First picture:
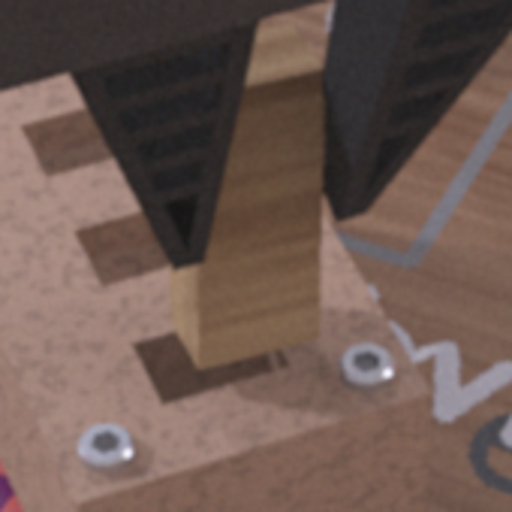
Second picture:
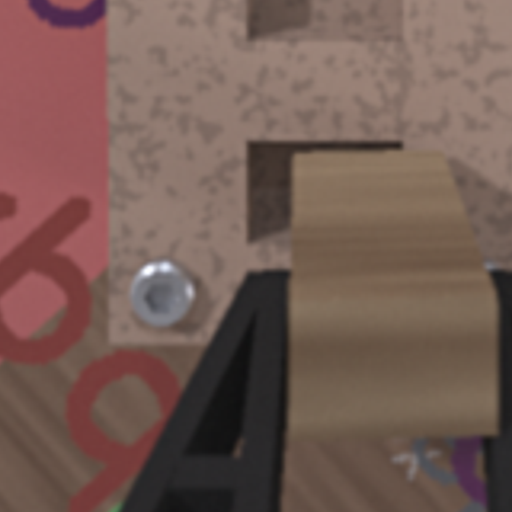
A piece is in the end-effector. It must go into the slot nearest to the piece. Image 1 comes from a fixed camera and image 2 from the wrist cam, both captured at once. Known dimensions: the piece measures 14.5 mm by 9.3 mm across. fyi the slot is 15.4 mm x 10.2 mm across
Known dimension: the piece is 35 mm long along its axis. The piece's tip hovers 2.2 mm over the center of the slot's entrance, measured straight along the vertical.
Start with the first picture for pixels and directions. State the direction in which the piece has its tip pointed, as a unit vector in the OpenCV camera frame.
[0.02, 0.72, 0.69]

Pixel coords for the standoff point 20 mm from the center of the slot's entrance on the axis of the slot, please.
[204, 224]

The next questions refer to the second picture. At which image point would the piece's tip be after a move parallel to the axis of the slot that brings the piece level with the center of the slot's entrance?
[368, 191]

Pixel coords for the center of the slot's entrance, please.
[325, 193]

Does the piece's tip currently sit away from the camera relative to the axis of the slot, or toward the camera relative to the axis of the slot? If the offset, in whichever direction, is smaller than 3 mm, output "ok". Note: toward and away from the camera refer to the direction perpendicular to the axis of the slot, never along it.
ok

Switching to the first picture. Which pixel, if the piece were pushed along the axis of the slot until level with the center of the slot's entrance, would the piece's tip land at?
[245, 343]

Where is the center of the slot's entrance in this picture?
[210, 355]

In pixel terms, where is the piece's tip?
[244, 330]

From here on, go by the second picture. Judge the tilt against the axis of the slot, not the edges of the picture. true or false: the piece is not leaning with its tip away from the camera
false

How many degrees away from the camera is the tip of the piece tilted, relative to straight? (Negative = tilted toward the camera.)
6°

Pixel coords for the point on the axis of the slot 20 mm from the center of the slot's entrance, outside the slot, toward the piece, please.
[314, 297]

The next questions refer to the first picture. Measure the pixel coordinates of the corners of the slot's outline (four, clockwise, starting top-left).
[131, 344], [257, 306], [290, 366], [162, 405]

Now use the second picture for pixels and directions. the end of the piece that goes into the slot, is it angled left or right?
left

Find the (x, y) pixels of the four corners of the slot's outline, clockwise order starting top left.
[247, 141], [403, 141], [403, 244], [247, 244]

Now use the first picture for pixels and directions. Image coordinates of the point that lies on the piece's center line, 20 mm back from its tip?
[243, 183]

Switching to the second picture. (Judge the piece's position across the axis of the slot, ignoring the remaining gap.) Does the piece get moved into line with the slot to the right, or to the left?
left

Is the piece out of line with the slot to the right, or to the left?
right

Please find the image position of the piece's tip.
[368, 201]

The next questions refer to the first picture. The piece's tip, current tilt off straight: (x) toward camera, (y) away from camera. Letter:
x

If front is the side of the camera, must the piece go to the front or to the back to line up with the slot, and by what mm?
To the front, 1.6 mm.

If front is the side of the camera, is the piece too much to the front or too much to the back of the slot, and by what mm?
Too much to the back, 1.6 mm.
